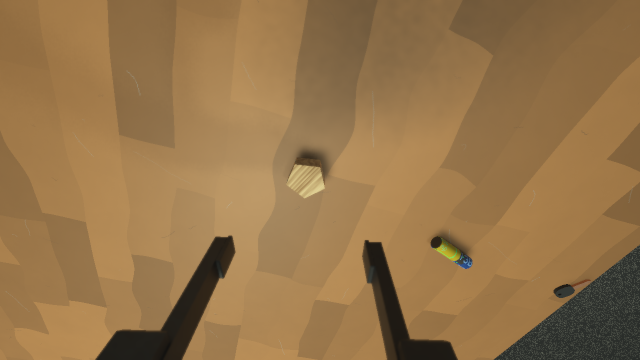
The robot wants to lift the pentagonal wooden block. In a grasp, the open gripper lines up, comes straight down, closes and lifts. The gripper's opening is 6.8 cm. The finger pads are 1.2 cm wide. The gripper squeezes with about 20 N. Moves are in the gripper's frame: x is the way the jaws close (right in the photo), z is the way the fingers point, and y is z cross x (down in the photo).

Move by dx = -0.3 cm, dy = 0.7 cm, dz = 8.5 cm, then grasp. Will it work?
No

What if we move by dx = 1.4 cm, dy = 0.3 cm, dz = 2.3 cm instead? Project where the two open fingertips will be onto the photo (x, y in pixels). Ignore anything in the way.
(270, 221) and (380, 225)

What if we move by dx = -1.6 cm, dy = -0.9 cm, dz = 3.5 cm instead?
(225, 193) and (332, 196)

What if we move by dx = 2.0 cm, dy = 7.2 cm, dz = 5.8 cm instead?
(290, 258) and (366, 261)

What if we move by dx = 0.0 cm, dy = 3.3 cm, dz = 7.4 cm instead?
(268, 210) and (346, 213)

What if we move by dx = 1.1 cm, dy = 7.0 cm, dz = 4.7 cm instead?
(278, 266) and (358, 268)

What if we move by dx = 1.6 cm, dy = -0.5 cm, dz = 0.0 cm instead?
(263, 236) and (394, 241)

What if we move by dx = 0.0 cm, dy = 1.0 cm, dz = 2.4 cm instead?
(249, 228) and (355, 231)
